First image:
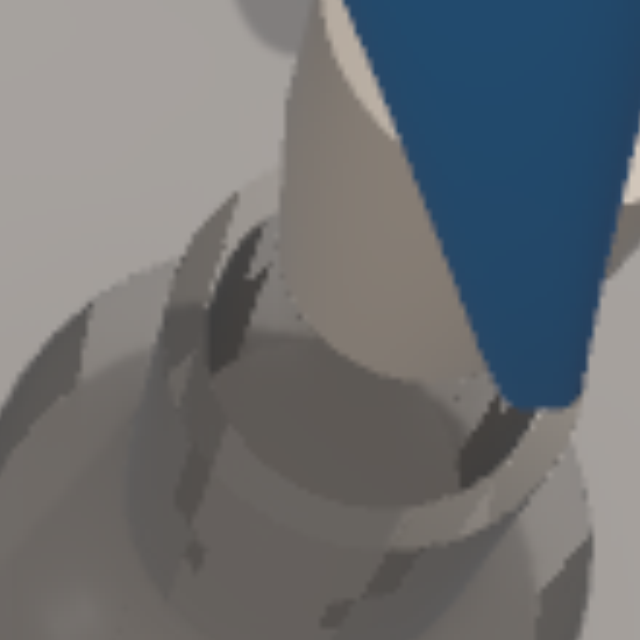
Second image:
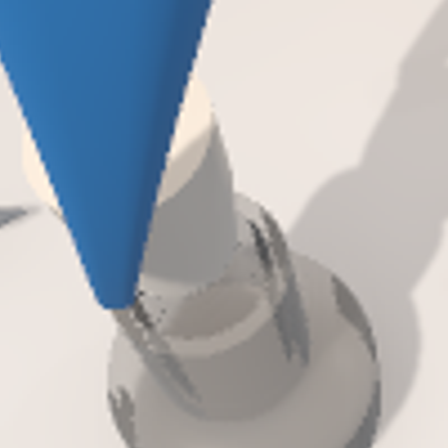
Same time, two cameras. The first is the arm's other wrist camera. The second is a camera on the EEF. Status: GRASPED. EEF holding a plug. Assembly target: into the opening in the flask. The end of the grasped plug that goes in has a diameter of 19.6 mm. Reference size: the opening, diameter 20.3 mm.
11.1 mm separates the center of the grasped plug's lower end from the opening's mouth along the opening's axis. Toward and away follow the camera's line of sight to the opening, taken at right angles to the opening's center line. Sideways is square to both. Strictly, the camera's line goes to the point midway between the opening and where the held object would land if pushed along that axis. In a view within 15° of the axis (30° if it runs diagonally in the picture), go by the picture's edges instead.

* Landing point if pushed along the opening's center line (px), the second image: (193, 277)
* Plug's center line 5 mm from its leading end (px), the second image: (165, 220)
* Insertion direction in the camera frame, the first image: [-0.25, 0.45, 0.86]
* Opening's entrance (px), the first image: (379, 342)
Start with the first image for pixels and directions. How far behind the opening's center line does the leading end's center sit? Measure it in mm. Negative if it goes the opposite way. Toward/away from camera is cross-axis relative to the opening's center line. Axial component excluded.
1.2
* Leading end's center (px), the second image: (175, 238)
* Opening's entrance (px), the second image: (195, 269)
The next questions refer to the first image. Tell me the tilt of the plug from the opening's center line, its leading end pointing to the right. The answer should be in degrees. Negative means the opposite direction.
-1
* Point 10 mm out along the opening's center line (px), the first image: (410, 276)
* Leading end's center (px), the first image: (419, 249)
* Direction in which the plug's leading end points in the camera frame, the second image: [0.28, 0.47, 0.84]
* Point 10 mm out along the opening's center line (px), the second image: (179, 233)
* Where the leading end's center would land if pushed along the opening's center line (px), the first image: (384, 324)
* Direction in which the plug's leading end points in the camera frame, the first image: [-0.28, 0.47, 0.84]
